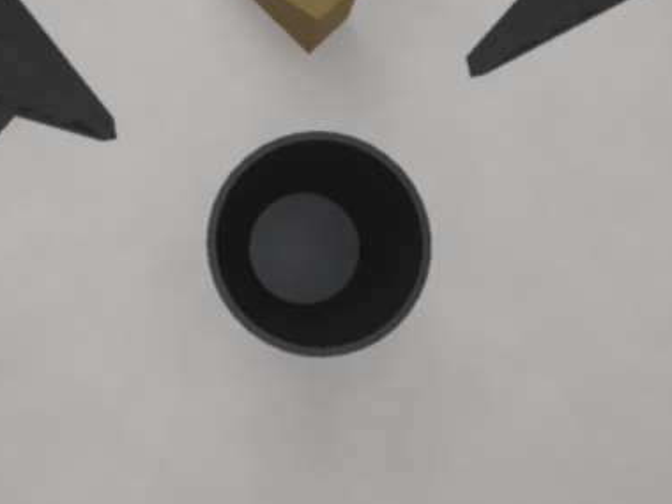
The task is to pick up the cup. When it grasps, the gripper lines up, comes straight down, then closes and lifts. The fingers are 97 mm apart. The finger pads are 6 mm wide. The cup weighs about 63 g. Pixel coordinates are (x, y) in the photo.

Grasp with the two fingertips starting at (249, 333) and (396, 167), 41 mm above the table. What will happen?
It's held firmly, and lifts cleanly.
